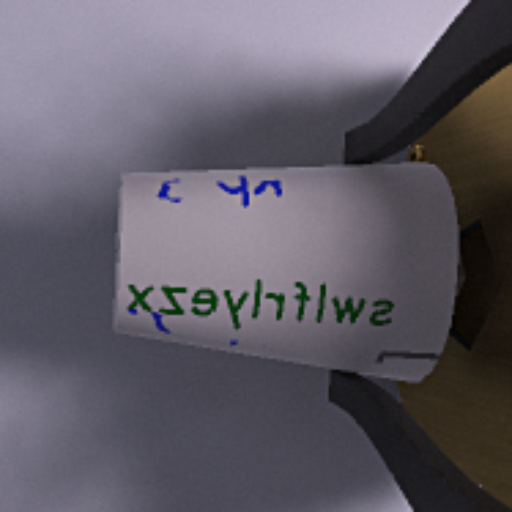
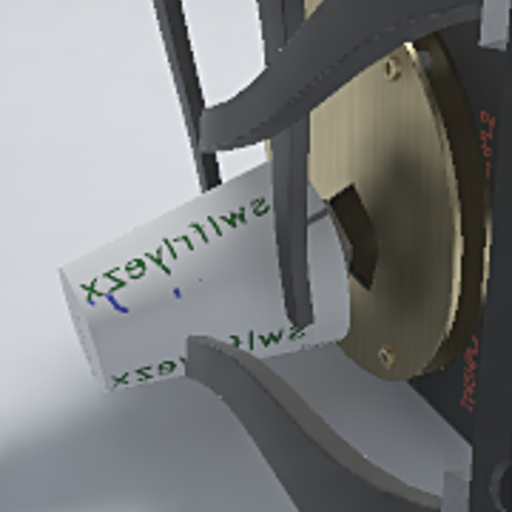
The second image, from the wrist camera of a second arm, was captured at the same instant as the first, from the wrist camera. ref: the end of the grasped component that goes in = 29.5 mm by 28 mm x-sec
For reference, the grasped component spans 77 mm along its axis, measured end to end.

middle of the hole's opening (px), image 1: [463, 284]
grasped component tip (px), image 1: [441, 274]
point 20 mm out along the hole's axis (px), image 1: [391, 278]
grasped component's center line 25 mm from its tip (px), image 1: [345, 268]
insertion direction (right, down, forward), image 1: [0.91, 0.05, 0.41]
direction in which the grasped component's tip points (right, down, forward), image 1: [0.95, 0.04, 0.32]
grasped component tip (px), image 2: [331, 240]
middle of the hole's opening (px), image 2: [353, 236]
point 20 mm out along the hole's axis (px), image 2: [290, 252]
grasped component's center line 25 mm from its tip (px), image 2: [253, 268]
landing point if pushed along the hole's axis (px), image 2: [350, 235]
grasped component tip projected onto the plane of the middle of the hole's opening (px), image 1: [462, 276]

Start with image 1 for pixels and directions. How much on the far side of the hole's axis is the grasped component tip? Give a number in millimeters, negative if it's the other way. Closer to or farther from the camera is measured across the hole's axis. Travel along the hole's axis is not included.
1

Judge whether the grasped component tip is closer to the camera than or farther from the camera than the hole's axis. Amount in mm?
1 mm farther

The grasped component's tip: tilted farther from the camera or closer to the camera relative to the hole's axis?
closer

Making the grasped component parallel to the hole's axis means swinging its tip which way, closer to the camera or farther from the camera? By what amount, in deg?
5.5° farther

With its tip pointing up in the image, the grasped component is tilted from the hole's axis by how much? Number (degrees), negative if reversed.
1.1

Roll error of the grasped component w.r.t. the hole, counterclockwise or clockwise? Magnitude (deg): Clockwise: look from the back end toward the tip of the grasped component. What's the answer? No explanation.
2.0° clockwise

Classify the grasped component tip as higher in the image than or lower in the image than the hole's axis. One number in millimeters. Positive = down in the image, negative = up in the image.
-2

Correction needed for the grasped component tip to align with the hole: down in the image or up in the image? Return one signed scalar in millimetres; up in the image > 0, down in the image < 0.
-2
